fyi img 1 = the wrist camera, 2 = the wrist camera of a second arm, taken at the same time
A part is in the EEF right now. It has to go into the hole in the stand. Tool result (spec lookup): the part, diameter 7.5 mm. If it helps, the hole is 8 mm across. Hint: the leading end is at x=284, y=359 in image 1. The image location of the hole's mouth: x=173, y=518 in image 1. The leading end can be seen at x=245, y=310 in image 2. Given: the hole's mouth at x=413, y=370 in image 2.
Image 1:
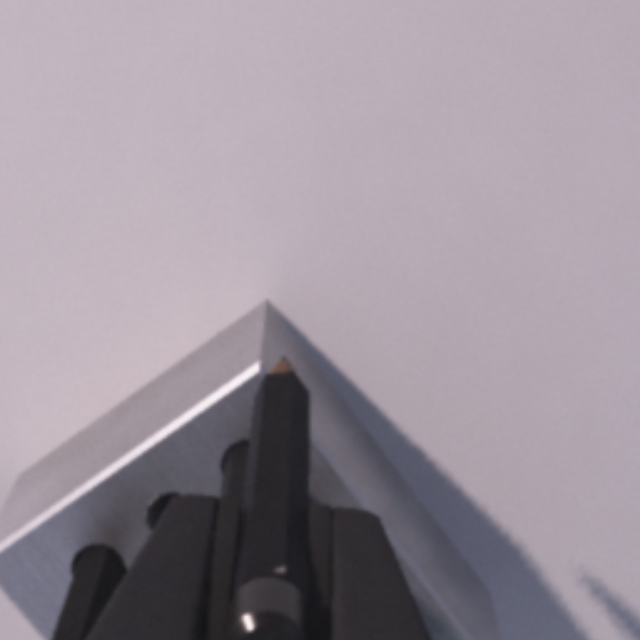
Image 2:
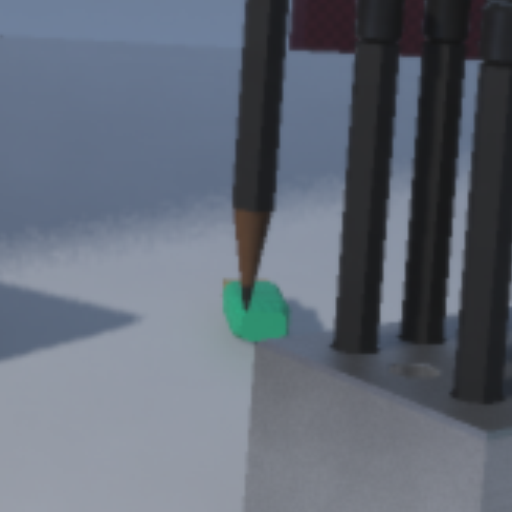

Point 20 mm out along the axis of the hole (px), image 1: x=160, y=574
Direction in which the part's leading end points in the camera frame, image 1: [0.01, -0.26, 0.96]
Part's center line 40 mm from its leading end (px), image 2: x=263, y=63
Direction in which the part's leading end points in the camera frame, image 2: [-0.07, 0.99, 0.08]
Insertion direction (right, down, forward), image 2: [-0.07, 0.99, 0.08]
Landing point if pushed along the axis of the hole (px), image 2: x=244, y=332
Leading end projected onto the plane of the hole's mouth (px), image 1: x=284, y=351

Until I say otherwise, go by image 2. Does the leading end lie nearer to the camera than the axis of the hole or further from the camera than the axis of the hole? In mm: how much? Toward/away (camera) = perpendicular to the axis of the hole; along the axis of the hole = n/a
Further, 15.3 mm

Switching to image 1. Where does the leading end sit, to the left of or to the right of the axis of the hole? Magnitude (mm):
Right, 12.6 mm

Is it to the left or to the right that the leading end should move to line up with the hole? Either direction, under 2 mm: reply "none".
Left

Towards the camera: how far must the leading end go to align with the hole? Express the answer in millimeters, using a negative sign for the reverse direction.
-28.5

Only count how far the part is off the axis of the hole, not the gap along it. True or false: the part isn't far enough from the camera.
True
